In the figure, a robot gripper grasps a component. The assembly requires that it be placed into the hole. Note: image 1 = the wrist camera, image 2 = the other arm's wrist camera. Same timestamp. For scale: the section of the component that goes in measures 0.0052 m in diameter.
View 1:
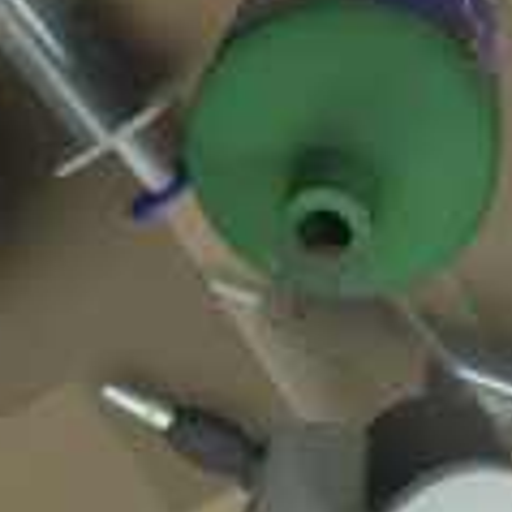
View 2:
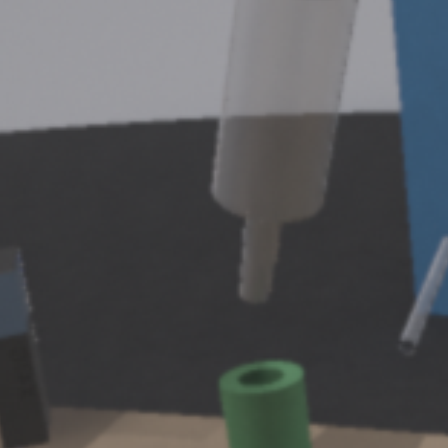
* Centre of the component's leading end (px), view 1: (285, 251)
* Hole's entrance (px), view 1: (324, 234)
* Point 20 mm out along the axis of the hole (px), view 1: (306, 310)
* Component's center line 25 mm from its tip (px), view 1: (348, 347)
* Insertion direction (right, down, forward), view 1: [0.01, -0.43, 0.90]
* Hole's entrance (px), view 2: (260, 377)
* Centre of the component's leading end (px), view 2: (254, 294)
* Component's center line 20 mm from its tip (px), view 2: (271, 171)
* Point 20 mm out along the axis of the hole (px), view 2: (242, 241)
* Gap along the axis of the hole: 10.9 mm
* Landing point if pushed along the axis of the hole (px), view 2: (263, 365)
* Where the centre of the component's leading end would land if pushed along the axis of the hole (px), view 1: (296, 212)
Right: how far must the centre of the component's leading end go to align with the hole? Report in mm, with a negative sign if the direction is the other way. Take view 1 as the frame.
3.9
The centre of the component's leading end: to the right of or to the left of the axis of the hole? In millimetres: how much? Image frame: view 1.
Left, 3.9 mm
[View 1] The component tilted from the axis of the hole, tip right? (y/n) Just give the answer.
No
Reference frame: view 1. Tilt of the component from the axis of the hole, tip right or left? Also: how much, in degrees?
Left, 20.5 degrees
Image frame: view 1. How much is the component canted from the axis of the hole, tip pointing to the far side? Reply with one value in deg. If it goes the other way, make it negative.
6.7
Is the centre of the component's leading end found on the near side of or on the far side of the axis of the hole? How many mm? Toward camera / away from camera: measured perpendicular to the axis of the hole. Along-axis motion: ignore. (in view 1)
Near side, 1.9 mm
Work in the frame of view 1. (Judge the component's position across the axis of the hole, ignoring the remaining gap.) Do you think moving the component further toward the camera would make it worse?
Yes
